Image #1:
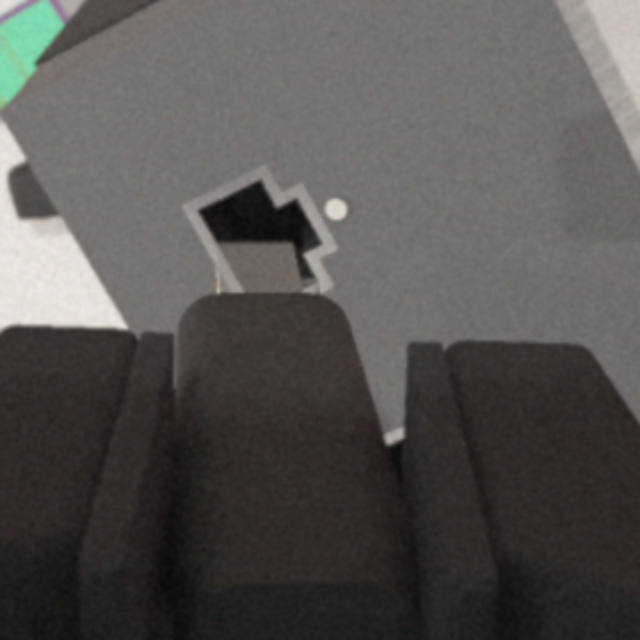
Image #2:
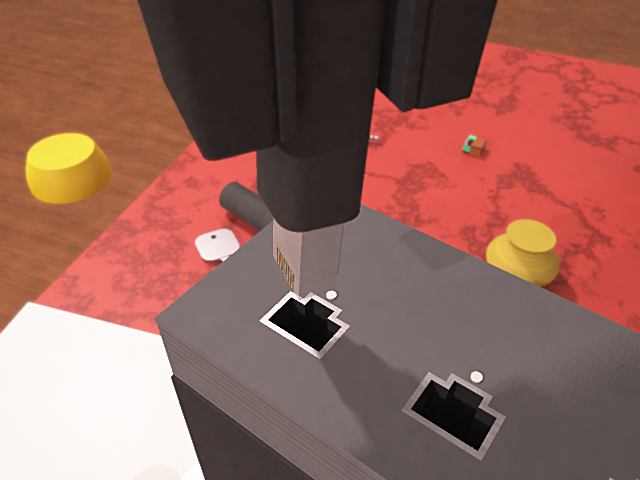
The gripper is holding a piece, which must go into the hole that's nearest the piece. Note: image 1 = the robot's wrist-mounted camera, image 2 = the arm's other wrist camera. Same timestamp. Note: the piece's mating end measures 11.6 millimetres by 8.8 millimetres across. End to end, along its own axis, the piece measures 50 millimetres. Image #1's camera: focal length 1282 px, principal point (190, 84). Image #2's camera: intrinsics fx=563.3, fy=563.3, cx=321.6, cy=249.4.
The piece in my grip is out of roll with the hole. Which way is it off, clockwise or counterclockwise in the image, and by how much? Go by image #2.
Clockwise, by 29°.

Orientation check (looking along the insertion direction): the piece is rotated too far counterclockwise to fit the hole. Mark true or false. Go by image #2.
False

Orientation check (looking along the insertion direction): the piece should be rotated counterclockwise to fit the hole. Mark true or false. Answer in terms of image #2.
True

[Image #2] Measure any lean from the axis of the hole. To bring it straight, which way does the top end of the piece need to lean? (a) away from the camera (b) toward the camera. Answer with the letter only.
b

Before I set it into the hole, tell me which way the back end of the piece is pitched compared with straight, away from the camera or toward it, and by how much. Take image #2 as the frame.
Away from the camera by 4°

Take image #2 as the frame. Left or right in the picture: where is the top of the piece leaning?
Right
